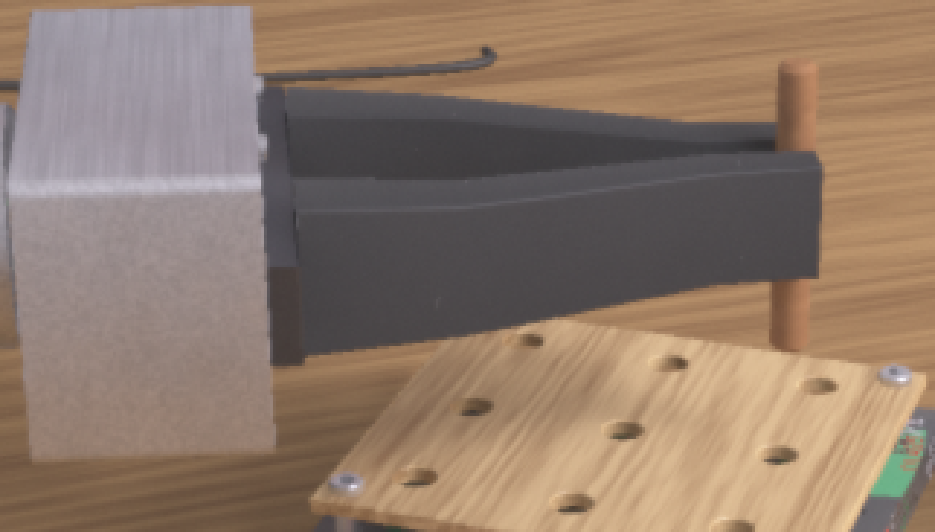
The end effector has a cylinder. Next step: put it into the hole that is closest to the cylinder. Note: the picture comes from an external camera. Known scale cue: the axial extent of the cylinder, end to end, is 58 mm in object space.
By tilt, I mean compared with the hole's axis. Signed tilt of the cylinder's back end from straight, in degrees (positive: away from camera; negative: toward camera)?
+3°
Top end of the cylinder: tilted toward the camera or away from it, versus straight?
Away
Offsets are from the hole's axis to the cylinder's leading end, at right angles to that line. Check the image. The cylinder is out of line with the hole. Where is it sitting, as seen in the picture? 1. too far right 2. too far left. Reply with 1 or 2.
1
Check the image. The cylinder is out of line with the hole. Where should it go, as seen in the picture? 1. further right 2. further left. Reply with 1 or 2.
2
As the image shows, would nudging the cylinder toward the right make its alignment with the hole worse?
Yes
